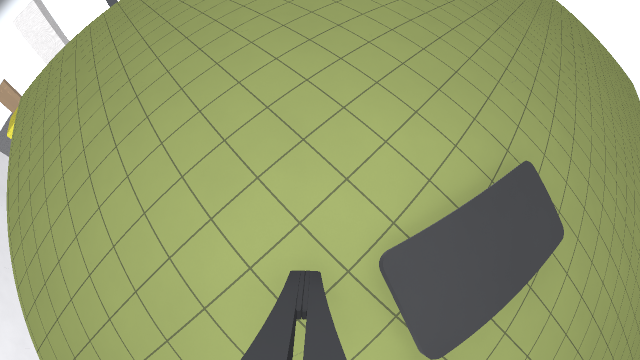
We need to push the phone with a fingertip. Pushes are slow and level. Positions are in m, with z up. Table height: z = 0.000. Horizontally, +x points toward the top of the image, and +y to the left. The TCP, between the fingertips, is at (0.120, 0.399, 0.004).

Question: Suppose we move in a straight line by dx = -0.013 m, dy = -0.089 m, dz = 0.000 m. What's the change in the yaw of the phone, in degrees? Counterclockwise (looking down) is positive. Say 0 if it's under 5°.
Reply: 13
